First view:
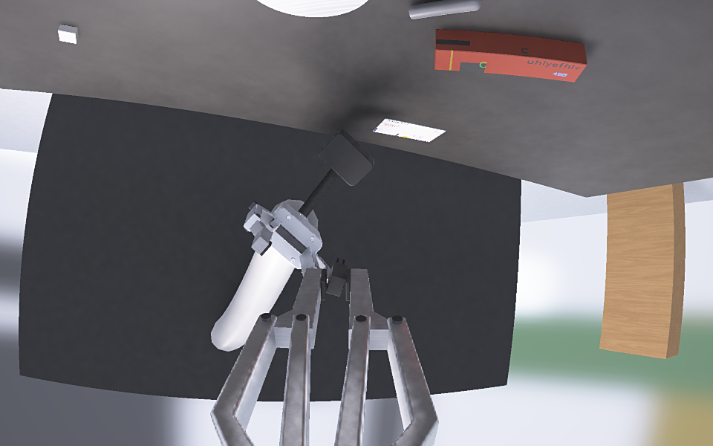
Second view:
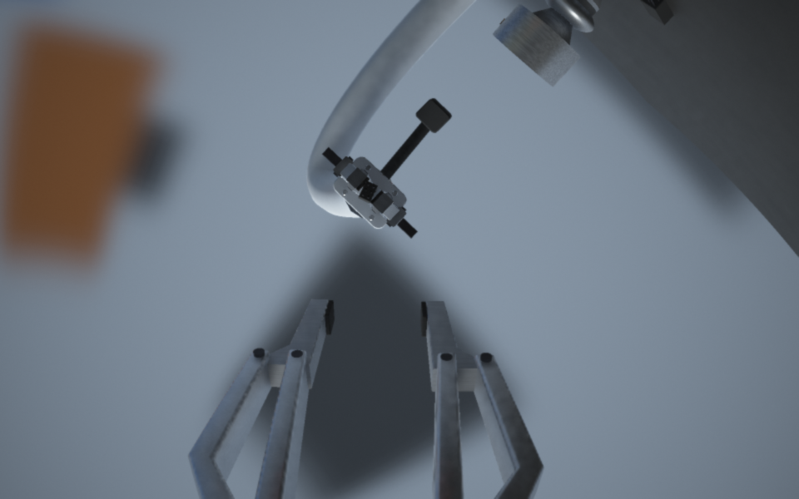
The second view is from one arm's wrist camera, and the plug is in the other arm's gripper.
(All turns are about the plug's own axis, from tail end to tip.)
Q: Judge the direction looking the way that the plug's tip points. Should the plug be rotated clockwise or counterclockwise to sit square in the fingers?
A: Counterclockwise
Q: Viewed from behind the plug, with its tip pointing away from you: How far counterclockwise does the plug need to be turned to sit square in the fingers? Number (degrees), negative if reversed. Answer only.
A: 17
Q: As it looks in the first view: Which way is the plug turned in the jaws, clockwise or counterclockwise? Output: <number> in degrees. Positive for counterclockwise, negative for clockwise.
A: -17
